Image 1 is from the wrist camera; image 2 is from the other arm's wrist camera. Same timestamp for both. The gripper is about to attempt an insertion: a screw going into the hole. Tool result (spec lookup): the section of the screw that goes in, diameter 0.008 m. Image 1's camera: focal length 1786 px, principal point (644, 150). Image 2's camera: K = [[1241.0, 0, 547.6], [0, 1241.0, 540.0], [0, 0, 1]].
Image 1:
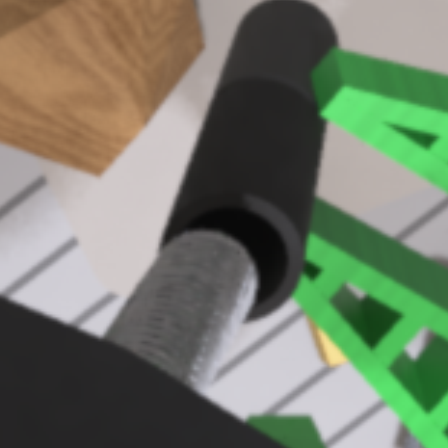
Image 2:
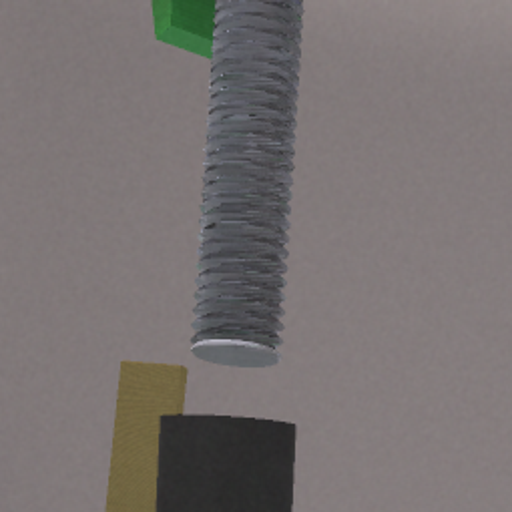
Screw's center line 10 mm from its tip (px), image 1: (177, 326)
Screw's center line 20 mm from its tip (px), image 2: (251, 138)
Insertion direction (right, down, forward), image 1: [-0.11, -0.34, 0.93]
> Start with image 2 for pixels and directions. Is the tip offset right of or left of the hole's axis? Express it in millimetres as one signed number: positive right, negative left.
0.4
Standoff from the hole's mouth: 5.7 mm
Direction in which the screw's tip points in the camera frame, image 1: [-0.03, -0.28, 0.96]
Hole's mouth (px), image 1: (231, 259)
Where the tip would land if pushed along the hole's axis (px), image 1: (214, 248)
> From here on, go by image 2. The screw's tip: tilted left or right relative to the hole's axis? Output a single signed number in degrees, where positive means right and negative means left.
-1
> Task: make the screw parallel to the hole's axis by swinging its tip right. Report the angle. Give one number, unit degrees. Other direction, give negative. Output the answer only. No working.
1
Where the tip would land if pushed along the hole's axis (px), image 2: (233, 422)
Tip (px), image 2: (236, 357)
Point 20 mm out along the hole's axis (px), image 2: (239, 189)
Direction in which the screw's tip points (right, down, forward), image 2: [-0.04, 0.99, -0.10]
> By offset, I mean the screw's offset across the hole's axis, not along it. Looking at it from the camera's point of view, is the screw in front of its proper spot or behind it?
behind
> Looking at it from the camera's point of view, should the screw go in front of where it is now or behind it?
front
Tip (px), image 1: (206, 277)
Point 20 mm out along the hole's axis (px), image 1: (201, 374)
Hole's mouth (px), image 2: (229, 421)
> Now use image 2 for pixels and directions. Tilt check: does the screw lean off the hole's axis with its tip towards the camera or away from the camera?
Towards
